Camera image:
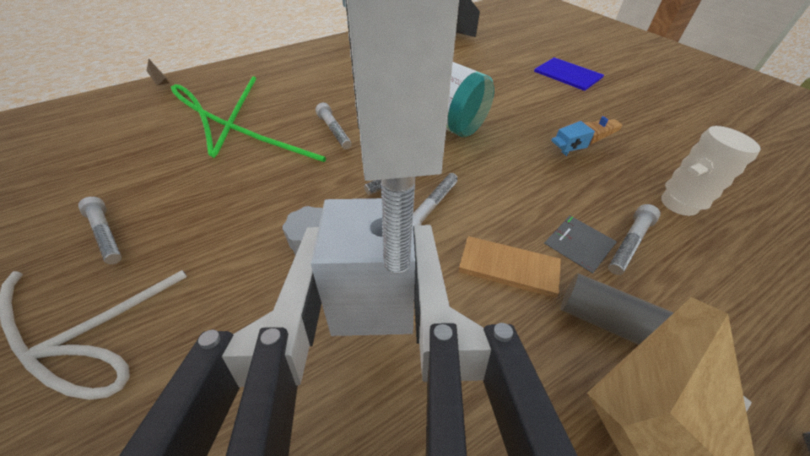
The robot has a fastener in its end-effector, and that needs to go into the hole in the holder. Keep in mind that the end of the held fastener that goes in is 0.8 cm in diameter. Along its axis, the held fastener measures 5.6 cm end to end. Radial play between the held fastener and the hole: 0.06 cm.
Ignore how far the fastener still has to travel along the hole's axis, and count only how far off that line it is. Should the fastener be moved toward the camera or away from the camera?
away from the camera
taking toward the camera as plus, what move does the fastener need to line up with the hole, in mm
-17 mm
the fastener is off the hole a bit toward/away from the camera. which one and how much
toward, 17 mm
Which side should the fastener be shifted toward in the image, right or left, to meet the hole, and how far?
Left, 3 mm
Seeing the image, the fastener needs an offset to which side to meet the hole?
The left
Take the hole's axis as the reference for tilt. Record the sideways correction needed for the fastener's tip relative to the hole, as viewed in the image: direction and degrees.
Right, 2°
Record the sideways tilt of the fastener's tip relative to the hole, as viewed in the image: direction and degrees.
Left, 2°
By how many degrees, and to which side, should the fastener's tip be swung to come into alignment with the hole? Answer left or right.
2 degrees, right
